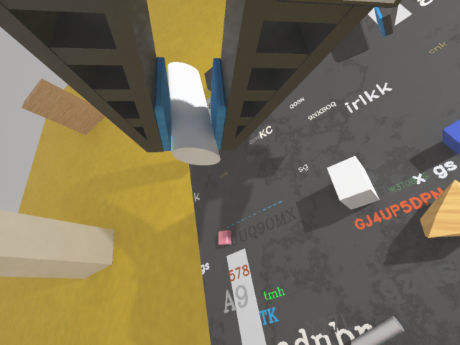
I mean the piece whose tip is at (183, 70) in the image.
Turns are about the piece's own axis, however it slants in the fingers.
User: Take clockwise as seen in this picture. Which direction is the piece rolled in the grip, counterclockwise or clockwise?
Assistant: clockwise
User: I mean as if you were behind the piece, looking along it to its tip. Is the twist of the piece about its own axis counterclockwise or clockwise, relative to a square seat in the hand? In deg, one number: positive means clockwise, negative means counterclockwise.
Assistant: 18
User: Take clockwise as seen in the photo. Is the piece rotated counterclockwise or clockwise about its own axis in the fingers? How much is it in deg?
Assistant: 18 degrees clockwise
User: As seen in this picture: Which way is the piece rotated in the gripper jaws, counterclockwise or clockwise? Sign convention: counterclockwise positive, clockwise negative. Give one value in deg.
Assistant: -18
